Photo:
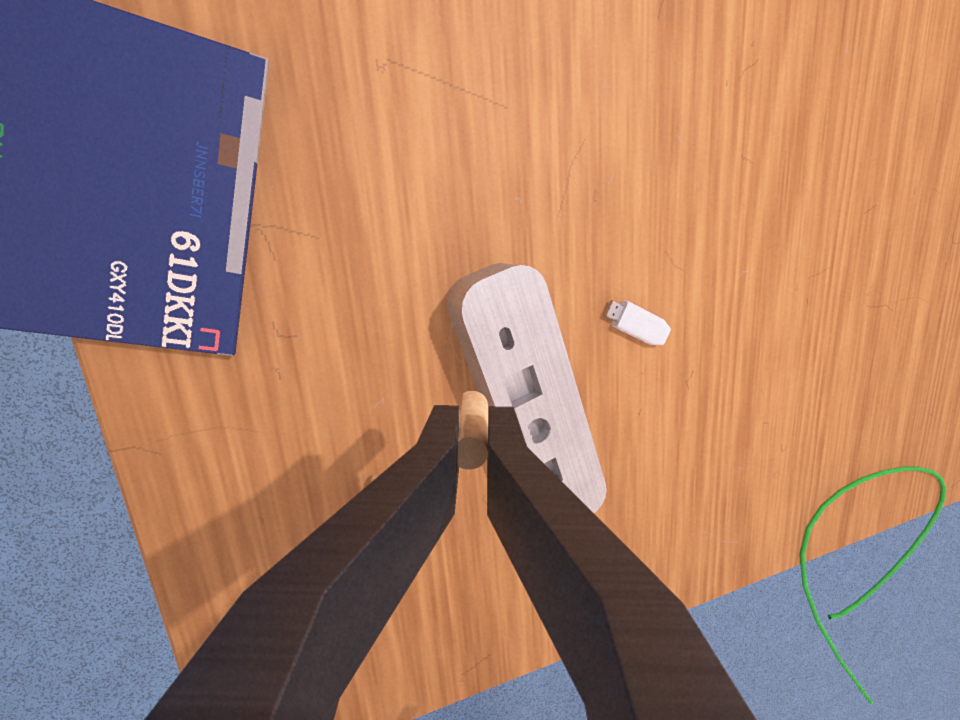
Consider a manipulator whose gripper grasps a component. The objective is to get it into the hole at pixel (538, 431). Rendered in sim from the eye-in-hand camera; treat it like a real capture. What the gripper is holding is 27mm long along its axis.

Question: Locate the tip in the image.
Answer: [472, 405]

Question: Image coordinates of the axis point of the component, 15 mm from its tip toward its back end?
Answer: [470, 429]

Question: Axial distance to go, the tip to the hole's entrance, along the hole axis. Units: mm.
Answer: 36.5 mm

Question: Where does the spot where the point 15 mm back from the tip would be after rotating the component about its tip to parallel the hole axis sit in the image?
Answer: [488, 421]

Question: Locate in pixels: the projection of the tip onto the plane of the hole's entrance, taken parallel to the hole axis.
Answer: [441, 374]

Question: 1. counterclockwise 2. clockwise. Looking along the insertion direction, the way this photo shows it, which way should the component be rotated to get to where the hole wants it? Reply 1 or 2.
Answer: 1

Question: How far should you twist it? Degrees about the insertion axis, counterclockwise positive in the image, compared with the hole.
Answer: +20

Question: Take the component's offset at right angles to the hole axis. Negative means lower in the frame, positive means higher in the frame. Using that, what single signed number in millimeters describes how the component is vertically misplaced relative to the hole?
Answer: +29.0 mm

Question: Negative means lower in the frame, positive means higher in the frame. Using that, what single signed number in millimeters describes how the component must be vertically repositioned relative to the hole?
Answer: -29.0 mm

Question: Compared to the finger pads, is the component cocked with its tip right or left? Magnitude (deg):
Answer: 0 degrees

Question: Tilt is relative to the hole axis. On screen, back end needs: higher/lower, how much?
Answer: Higher, 8°
